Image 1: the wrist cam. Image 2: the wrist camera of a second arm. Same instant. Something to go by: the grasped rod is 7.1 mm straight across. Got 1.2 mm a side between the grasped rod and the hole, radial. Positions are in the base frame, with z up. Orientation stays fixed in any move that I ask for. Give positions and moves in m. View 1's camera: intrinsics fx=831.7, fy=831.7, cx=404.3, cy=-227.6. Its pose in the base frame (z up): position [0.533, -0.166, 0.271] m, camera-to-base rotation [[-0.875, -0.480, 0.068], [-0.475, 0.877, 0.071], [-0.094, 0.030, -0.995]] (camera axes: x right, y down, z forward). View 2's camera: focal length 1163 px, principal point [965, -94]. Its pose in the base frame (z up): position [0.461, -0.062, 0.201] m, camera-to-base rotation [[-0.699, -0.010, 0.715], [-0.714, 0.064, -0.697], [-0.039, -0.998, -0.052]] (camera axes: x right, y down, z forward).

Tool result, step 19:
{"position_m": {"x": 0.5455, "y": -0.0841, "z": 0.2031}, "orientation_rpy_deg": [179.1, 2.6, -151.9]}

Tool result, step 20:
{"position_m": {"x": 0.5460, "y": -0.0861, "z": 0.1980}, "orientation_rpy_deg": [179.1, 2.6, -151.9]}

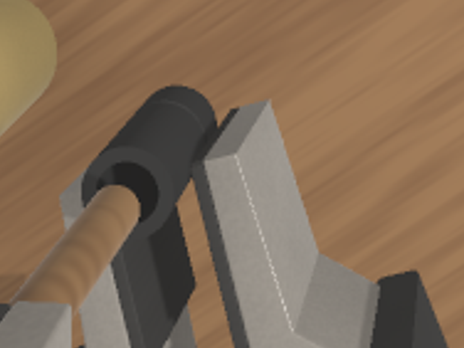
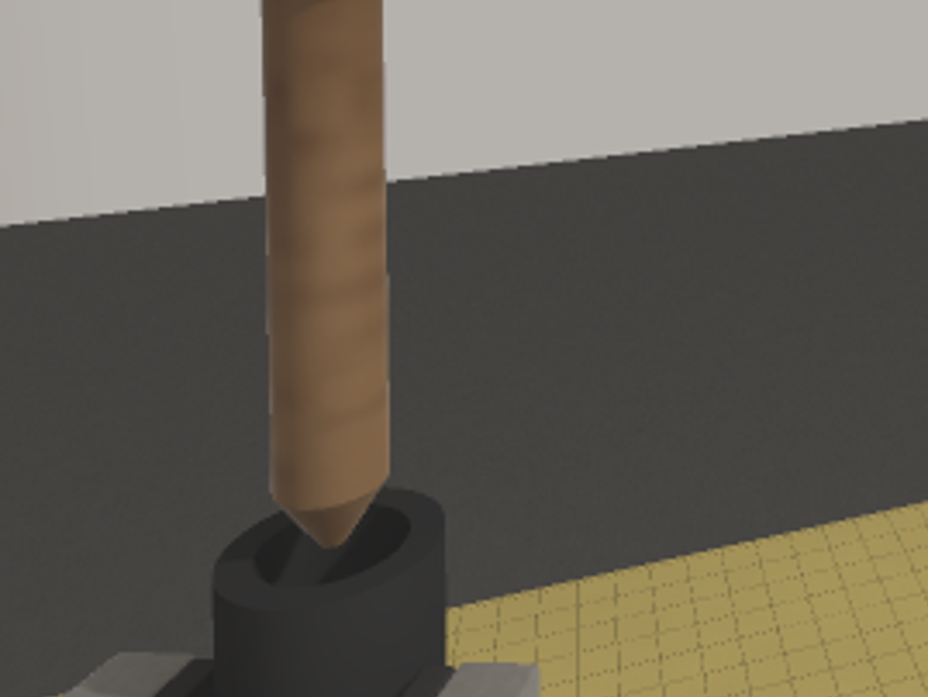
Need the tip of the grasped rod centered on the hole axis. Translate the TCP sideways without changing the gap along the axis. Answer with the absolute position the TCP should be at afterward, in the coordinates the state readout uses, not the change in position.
{"x": 0.5460, "y": -0.0861, "z": 0.1980}

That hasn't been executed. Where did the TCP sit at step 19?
{"x": 0.5455, "y": -0.0841, "z": 0.2031}

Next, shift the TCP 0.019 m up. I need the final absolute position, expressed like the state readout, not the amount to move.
{"x": 0.5460, "y": -0.0861, "z": 0.2170}
